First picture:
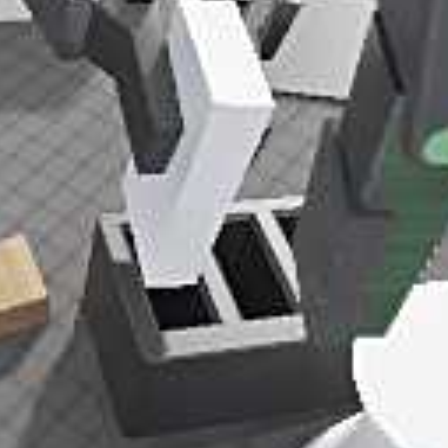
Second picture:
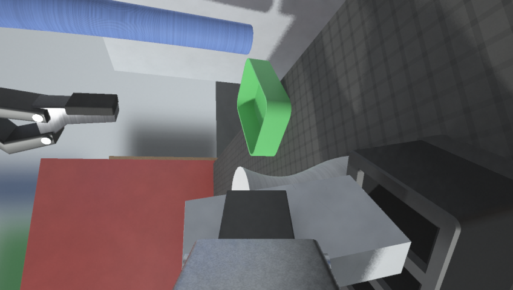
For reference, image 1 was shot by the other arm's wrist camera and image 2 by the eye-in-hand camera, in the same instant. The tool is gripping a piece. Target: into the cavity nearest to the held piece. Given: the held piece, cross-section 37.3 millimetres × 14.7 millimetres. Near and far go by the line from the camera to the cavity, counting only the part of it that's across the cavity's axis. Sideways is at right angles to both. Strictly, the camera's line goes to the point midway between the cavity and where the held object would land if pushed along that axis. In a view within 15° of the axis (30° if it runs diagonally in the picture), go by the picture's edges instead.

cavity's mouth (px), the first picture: (168, 272)
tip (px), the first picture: (156, 234)
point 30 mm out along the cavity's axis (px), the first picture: (188, 201)
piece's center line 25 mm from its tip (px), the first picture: (177, 176)
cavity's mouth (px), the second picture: (387, 213)
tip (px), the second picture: (372, 217)
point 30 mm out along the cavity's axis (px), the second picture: (322, 228)
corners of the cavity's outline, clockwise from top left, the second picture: (360, 173), (433, 228), (422, 265), (355, 203)
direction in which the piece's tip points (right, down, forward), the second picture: [0.98, -0.13, 0.16]
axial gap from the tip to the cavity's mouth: 12.0 mm
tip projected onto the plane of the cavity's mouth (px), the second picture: (398, 211)
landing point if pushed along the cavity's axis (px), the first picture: (149, 261)
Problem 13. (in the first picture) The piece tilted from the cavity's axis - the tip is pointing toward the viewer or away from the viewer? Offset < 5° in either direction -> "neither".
neither
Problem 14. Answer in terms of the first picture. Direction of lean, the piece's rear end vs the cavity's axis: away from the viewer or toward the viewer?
toward
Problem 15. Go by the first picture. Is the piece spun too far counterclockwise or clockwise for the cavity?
Clockwise
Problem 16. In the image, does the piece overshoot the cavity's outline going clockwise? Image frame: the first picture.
Yes.
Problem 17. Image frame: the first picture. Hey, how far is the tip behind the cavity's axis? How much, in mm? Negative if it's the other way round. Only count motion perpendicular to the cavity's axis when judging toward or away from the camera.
+2.2
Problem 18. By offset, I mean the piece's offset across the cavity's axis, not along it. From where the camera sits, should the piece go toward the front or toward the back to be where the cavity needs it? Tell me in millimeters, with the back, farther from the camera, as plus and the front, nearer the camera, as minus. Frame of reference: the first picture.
-2.2 mm
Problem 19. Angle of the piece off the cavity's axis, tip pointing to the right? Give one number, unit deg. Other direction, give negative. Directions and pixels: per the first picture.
-4
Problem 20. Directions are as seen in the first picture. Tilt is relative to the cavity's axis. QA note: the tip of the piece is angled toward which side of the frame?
Left
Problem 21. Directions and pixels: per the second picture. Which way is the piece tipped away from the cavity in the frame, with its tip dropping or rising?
dropping
